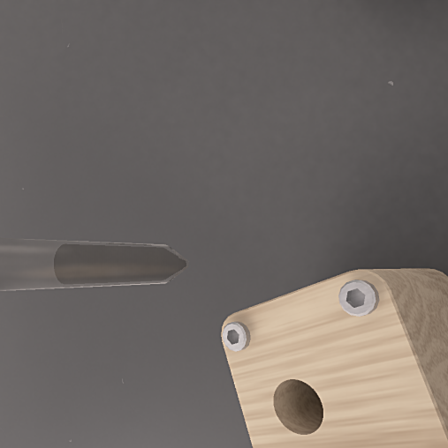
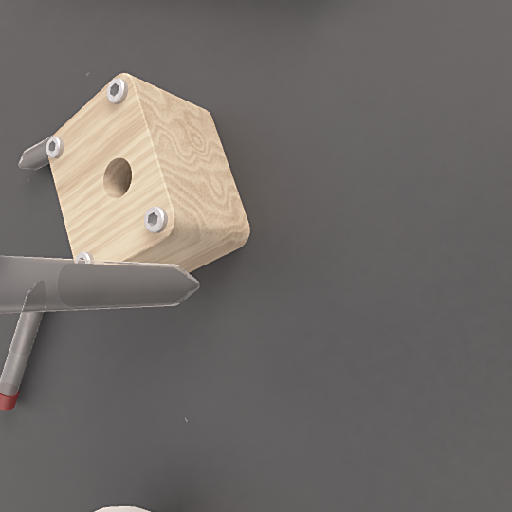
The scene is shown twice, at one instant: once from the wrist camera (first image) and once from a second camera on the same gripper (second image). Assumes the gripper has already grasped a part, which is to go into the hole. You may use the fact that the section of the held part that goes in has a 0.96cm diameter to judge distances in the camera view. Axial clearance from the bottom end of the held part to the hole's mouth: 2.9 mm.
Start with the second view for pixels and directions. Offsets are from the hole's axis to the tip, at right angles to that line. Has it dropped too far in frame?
Yes
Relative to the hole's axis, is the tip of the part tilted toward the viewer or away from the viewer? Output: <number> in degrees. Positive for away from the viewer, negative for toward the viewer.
-3
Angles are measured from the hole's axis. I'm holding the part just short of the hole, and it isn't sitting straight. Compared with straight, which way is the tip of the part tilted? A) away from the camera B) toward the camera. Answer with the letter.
B
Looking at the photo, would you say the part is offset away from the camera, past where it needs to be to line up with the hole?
No
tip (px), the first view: (185, 263)
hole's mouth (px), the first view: (297, 406)
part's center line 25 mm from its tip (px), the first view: (111, 264)
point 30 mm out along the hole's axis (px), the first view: (205, 442)
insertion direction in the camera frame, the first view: [0.76, 0.00, 0.65]
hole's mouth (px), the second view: (117, 178)
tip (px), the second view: (195, 285)
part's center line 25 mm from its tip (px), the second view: (119, 284)
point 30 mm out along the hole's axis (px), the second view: (28, 158)
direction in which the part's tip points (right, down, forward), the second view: [0.70, 0.00, 0.71]
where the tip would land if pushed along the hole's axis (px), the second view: (202, 285)
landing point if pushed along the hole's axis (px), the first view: (192, 263)
